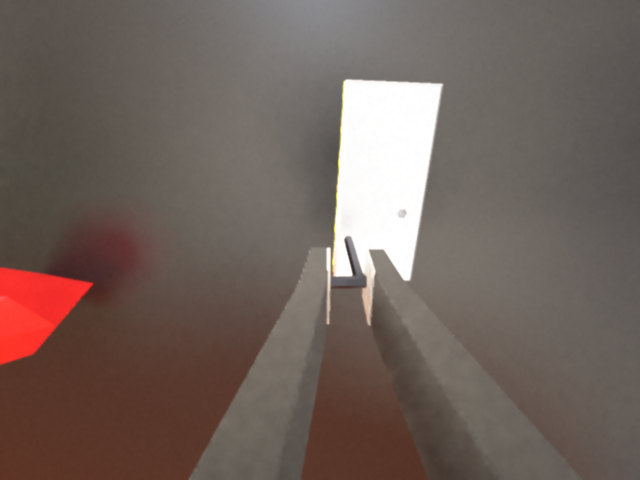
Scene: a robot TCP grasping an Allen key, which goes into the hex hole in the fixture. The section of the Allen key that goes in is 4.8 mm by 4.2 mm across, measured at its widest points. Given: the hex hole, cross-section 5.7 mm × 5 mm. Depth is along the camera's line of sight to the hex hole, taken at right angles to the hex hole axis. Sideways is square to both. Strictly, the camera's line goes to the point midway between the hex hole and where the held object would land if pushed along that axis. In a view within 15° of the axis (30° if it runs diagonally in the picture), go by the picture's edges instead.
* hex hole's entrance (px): [402, 213]
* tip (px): [348, 239]
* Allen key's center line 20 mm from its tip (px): [354, 262]
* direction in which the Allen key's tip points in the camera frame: [-0.06, -0.49, 0.87]
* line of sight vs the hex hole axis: 21°
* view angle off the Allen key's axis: 30°
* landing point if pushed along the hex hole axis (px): [347, 236]
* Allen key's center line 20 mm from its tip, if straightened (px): [351, 256]
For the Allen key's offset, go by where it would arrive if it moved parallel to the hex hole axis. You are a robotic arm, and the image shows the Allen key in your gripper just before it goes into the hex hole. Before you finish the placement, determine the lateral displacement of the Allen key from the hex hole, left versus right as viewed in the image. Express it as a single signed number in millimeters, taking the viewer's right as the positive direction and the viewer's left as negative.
-28 mm
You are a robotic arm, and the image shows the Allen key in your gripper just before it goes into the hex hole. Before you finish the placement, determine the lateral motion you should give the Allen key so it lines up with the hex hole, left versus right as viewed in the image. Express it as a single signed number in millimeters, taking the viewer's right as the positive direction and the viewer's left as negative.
+28 mm
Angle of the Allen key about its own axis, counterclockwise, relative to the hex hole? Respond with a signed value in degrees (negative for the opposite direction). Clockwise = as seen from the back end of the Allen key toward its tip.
2
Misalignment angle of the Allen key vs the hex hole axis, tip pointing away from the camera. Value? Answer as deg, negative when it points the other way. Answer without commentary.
-10
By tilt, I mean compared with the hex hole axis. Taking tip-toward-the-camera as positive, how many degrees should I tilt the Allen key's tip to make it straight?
-10 degrees
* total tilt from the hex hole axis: 10°
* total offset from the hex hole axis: 28 mm
